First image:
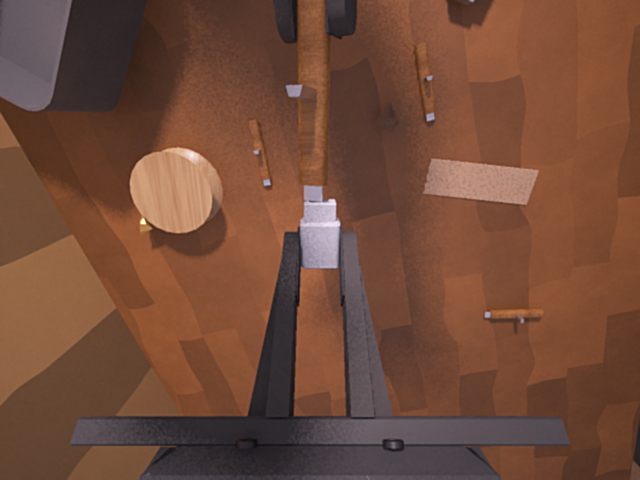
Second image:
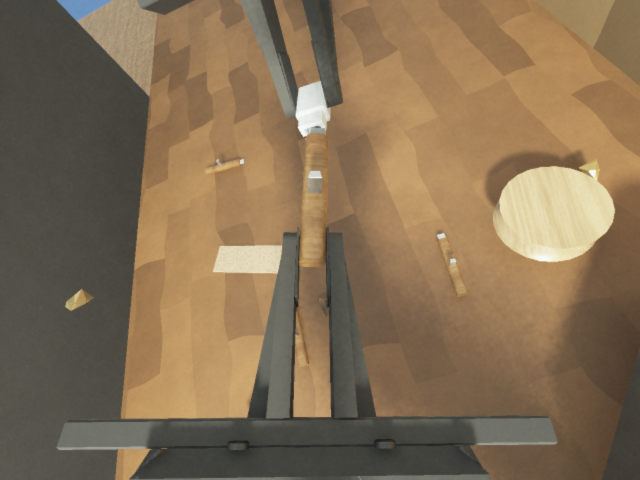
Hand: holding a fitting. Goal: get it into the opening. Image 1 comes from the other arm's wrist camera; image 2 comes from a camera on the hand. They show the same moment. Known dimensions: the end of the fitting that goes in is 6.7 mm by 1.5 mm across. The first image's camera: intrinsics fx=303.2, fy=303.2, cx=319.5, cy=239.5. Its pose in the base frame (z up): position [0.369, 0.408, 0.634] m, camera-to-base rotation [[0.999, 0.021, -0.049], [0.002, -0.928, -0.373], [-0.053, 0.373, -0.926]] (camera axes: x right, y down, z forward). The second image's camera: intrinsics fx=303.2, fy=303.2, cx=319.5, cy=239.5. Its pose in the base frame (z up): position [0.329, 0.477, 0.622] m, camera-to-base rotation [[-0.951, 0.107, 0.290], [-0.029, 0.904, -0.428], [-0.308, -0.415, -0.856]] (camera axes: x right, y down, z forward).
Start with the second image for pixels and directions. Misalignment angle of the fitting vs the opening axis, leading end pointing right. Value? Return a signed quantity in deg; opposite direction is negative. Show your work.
Leading end at (317, 129)
50 mm back along its center line: (313, 240)
If it were straight, that would be at (311, 236)
The difference has a component of 2.0 px right
At about 2.91 px/mm, that's 2.0 / 2.91 = 0.7 mm
Its rear end leans asin(0.7 / 50) = 1° that way, so its leading end points left
So: -1
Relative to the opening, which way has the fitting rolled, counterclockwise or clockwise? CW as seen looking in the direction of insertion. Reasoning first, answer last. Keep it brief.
Across its leading end, its midline runs from (309, 128) to (325, 129)
Matched to the opening, that would run from (310, 131) to (325, 127)
So it's rolled about 22° clockwise
So: Clockwise
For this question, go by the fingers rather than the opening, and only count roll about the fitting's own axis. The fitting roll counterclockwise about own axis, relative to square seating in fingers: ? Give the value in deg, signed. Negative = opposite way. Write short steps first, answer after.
Across its leading end, its midline runs from (309, 128) to (325, 129)
Square in the fingers, that would run from (309, 128) to (325, 129)
So it's rolled about 0°
So: 0
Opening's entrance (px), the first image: (320, 201)
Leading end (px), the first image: (313, 200)
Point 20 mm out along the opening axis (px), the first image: (320, 138)
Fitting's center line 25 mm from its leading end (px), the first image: (313, 120)
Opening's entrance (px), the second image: (312, 129)
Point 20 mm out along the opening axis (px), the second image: (309, 167)
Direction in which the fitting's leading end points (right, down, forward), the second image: [0.03, -0.92, 0.39]
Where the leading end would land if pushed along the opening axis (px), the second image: (317, 128)
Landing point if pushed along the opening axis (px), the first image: (313, 201)
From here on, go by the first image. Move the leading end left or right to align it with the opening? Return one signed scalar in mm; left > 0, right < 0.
-2.3
